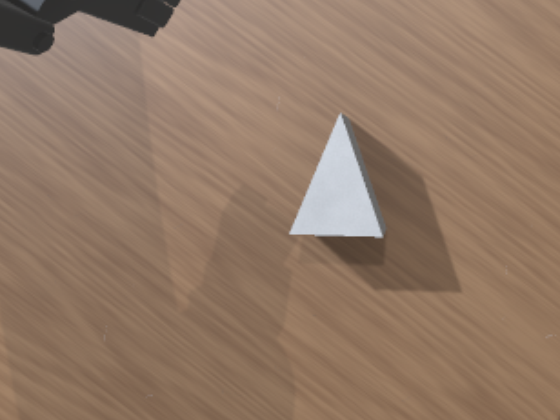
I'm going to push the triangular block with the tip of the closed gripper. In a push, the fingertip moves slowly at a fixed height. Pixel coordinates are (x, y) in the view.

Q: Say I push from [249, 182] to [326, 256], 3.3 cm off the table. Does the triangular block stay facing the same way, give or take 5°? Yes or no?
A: No
